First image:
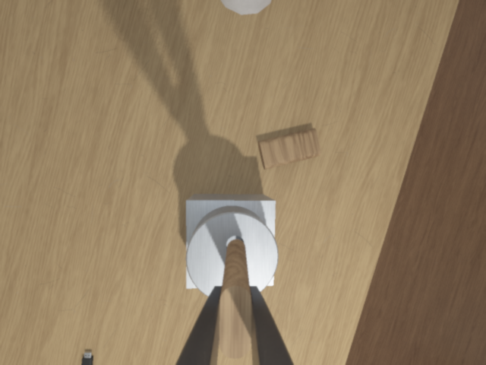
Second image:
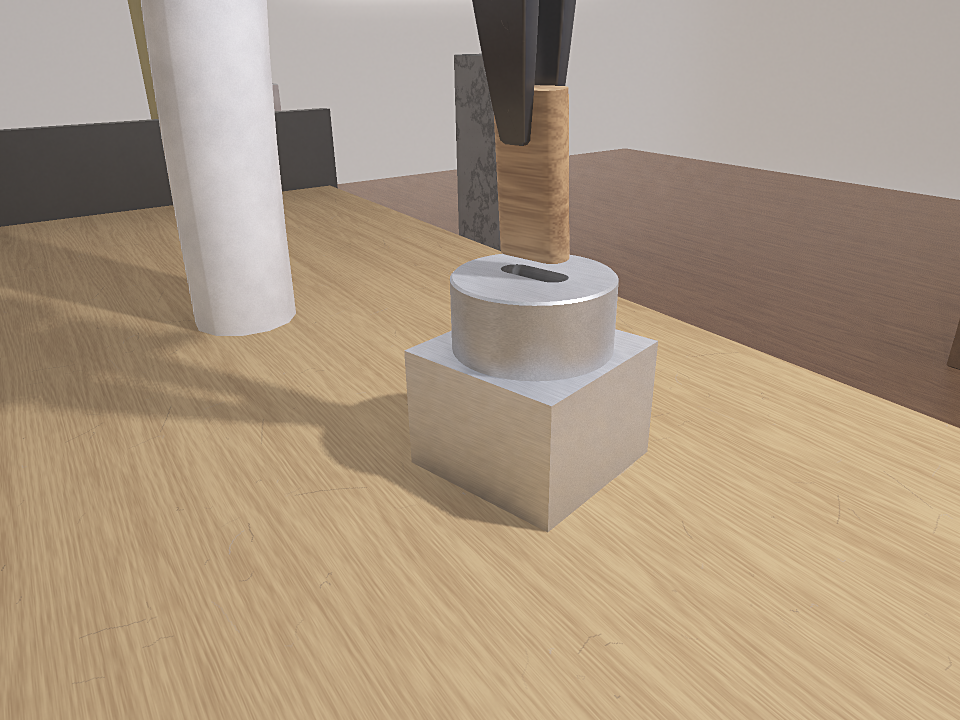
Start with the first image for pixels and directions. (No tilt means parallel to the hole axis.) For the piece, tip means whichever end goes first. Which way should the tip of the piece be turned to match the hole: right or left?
Left
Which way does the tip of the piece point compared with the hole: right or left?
Right
